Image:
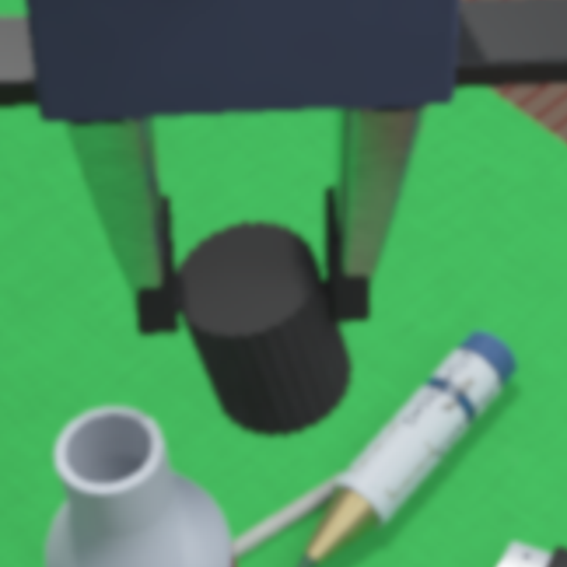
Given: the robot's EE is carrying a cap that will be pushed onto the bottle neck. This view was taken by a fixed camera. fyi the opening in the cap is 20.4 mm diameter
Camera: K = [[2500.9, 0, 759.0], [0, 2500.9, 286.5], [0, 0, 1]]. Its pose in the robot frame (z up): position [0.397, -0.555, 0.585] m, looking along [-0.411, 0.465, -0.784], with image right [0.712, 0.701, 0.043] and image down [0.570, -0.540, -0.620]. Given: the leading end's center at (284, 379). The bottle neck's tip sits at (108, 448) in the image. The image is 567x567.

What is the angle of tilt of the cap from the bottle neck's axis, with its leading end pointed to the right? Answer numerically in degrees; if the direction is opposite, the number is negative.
6

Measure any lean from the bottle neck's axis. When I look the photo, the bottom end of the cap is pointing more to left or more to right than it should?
right

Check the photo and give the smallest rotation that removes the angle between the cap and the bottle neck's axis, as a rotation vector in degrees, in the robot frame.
[-5, 4, 0]

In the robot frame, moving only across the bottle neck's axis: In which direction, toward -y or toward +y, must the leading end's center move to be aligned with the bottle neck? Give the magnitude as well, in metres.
-y, 0.0292 m

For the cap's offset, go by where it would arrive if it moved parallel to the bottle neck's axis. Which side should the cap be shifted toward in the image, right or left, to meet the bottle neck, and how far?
Left, 32.9 mm

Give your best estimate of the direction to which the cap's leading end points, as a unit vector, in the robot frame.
[0.06, 0.09, -0.99]

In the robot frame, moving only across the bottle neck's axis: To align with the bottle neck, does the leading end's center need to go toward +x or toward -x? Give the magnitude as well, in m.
-x, 0.0152 m

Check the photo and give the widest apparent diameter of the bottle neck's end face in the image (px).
109 px

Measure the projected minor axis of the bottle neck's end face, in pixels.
85 px

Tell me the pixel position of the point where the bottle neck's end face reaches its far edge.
(100, 407)

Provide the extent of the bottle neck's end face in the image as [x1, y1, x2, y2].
[54, 405, 162, 492]

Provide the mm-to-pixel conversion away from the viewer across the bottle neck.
4.5

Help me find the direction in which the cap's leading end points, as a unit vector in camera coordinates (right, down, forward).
[0.07, 0.60, 0.80]

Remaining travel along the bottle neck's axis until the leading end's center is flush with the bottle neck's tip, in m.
0.0086 m

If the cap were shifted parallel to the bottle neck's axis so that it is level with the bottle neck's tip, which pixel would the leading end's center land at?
(289, 407)
